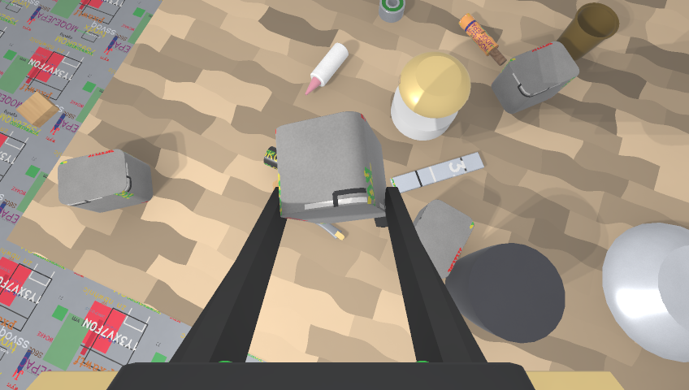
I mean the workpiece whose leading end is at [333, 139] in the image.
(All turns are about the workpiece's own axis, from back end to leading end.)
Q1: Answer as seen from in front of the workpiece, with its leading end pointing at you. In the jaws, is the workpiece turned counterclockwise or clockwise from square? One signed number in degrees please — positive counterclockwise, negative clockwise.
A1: -17
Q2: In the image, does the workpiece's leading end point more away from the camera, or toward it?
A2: Away
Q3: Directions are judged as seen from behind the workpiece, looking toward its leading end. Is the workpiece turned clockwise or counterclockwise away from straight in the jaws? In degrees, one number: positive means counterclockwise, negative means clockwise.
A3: 17
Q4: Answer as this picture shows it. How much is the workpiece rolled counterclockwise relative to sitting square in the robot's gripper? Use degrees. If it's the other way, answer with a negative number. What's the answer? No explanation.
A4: 17
